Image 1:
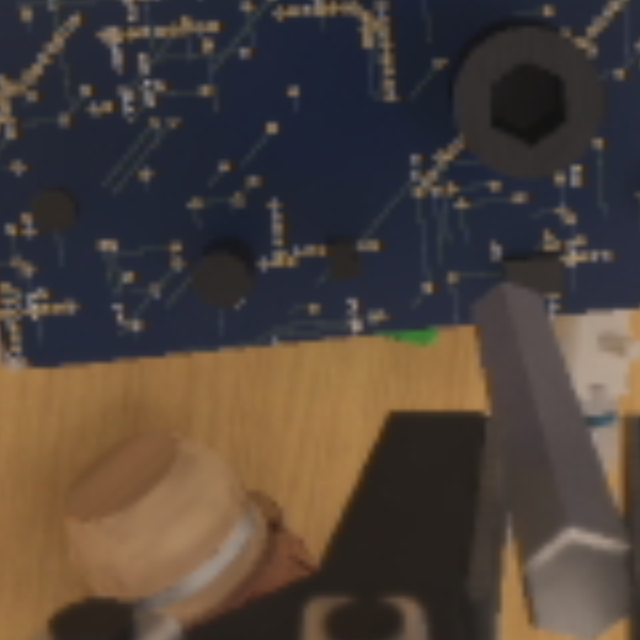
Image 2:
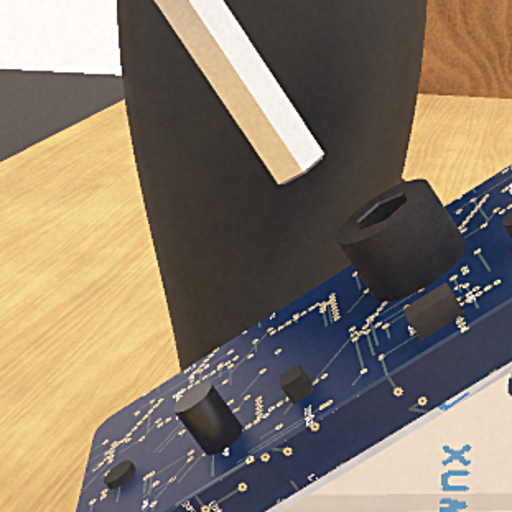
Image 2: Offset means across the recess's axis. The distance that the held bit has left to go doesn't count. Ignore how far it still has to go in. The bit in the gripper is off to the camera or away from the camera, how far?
To the camera, 19.8 mm.
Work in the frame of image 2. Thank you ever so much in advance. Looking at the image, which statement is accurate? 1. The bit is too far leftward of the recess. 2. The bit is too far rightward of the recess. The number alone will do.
1
